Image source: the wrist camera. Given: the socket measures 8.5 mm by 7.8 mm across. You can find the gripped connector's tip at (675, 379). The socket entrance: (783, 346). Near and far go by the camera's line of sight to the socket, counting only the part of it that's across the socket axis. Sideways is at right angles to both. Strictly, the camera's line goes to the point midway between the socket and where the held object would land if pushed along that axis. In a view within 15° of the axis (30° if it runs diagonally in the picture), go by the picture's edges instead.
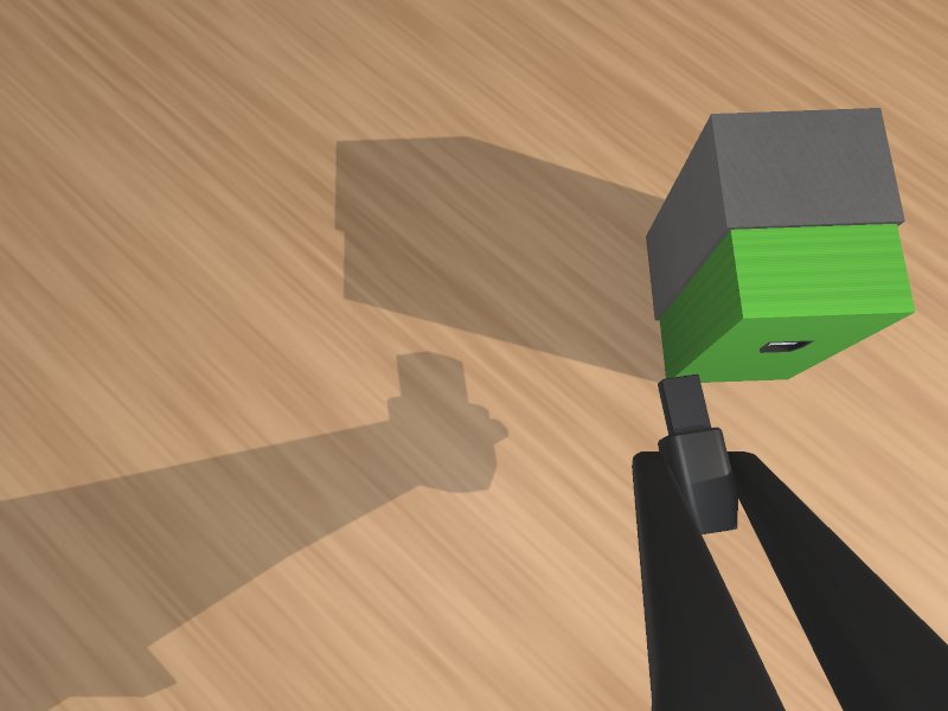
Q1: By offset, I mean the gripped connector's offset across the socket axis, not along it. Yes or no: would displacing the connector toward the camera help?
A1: No
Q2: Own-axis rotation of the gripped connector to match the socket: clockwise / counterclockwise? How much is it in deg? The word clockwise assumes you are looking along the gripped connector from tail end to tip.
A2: 0°
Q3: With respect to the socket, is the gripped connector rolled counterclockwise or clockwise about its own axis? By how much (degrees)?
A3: 0°
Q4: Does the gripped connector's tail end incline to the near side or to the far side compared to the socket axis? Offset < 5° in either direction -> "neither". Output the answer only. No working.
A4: neither
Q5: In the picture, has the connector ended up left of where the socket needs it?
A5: Yes
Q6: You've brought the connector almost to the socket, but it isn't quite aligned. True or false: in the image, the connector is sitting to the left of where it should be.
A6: True
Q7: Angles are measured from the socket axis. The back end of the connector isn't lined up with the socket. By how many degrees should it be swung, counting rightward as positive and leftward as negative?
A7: -6°
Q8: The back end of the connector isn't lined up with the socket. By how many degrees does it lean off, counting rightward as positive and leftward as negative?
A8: +6°
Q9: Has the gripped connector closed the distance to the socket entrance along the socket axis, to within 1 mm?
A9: No
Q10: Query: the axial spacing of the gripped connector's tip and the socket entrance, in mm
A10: 7.1
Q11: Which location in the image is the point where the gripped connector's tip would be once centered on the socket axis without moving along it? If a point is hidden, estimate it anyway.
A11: (788, 377)
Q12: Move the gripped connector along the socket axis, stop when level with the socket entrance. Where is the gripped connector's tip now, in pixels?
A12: (672, 348)
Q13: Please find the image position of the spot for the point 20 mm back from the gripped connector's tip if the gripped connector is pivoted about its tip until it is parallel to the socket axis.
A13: (686, 472)
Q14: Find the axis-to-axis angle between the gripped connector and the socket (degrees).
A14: 6
